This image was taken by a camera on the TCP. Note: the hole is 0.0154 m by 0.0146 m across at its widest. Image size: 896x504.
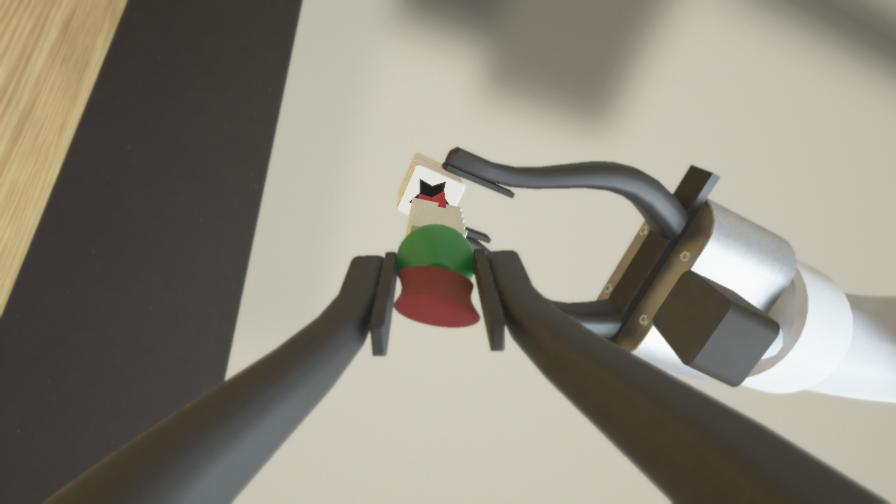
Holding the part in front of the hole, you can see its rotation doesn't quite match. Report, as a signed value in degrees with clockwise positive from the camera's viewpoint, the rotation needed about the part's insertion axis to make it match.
+13 degrees
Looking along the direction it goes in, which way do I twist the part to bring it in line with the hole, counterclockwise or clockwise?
Twist it 13° clockwise.
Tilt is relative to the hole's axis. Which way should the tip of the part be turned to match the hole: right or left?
Left
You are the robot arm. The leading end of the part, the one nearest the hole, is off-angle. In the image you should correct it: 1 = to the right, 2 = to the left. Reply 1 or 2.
2
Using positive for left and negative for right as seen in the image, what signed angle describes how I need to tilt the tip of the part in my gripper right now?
2°
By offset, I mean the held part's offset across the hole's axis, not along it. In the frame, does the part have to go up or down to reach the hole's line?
It has to go down in the frame.
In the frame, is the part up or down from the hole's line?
It's up from the line in the frame.
